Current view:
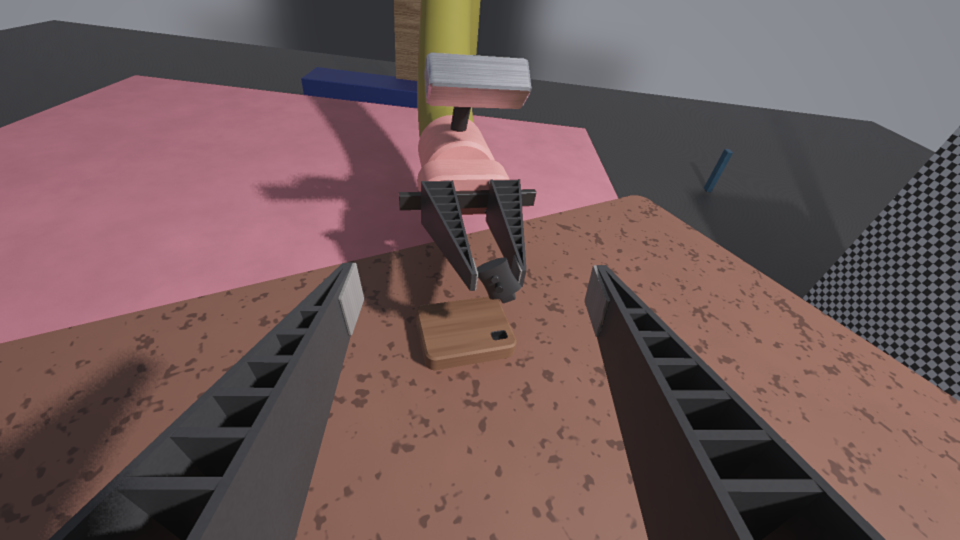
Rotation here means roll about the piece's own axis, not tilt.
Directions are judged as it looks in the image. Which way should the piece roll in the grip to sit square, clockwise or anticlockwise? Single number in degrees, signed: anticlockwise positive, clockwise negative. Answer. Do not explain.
15

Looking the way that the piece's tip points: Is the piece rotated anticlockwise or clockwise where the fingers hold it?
Clockwise

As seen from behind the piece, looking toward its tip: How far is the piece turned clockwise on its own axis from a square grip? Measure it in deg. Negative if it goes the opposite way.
15
